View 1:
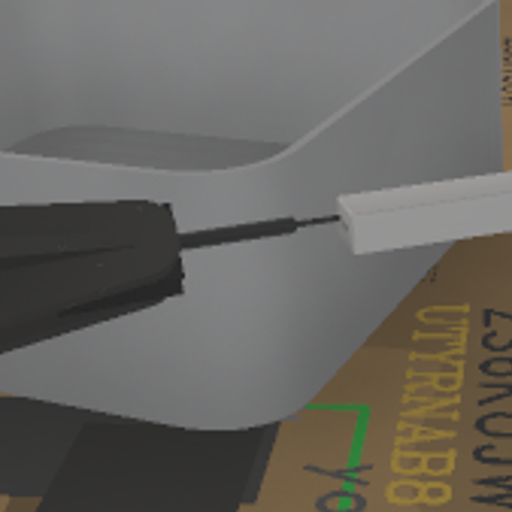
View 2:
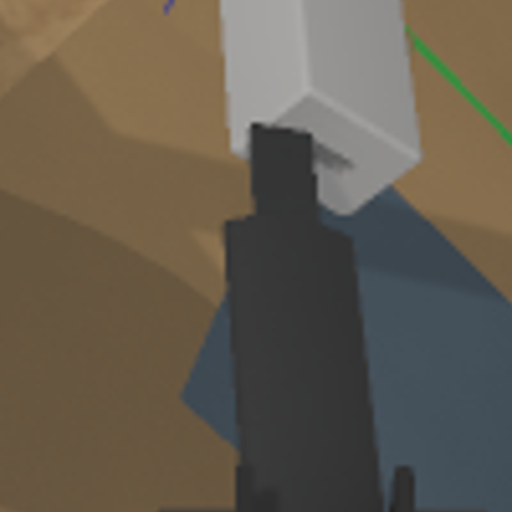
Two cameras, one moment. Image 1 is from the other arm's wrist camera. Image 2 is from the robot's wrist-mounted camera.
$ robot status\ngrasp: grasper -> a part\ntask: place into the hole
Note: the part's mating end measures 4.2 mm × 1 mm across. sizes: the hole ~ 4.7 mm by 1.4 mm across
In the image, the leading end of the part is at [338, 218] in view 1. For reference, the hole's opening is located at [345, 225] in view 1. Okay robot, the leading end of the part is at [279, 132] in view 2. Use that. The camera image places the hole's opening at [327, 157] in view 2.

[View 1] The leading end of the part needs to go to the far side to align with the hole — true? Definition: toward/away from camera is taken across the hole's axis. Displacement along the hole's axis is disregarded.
No
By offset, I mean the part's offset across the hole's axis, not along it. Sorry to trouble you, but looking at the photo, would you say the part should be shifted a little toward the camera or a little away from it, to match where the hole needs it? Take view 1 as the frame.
toward
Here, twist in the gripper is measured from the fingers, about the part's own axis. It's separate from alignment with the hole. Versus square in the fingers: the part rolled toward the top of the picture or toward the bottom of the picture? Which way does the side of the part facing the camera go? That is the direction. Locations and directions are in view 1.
Down
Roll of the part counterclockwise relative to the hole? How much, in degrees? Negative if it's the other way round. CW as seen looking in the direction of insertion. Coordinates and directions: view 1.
25
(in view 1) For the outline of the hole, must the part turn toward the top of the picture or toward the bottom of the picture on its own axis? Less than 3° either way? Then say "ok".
Down
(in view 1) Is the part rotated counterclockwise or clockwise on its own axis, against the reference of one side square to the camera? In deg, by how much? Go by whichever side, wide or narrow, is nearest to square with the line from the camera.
Unclear from this view: probably between 29° clockwise and 35° counterclockwise. A closer look or another angle would help.
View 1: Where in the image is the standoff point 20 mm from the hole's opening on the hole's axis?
[241, 240]
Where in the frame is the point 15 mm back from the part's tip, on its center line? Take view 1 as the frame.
[261, 229]
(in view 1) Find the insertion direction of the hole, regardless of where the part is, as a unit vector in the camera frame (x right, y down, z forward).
[0.97, -0.13, 0.19]
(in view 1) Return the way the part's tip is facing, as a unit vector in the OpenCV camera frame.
[0.97, -0.13, 0.20]
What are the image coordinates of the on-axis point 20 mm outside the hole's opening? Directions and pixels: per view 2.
[351, 391]
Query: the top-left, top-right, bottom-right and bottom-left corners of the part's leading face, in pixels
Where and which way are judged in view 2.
[251, 121], [311, 132], [306, 142], [246, 132]
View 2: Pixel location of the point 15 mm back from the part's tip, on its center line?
[295, 306]
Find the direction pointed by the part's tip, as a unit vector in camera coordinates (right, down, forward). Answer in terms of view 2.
[-0.08, -0.82, 0.57]
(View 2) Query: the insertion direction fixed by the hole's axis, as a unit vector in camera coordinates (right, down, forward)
[-0.07, -0.81, 0.58]
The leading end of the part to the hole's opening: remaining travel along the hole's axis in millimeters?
0.2 mm
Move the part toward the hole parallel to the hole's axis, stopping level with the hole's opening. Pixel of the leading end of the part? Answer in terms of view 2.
[279, 130]
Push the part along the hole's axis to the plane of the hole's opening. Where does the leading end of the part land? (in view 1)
[338, 218]
